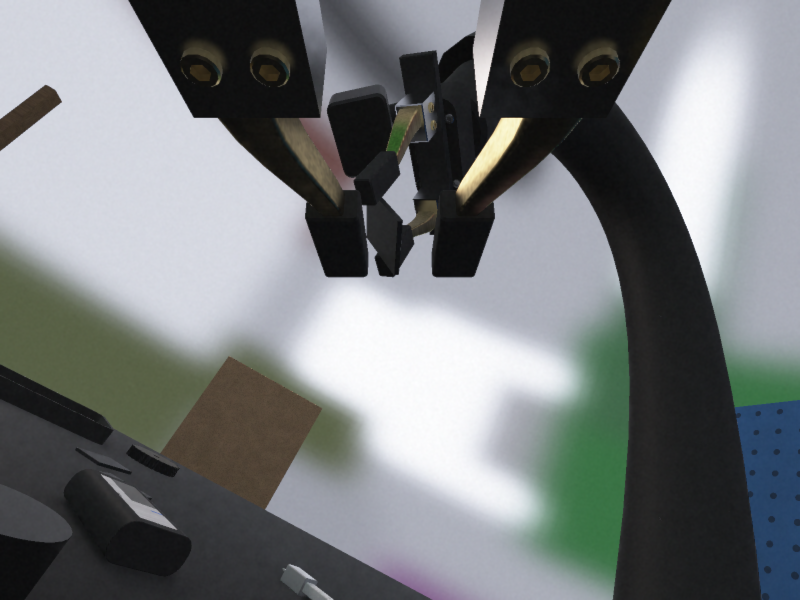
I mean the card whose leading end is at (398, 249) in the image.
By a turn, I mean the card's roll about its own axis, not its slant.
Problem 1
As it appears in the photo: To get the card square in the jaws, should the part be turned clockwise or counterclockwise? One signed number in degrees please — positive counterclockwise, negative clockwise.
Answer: 14
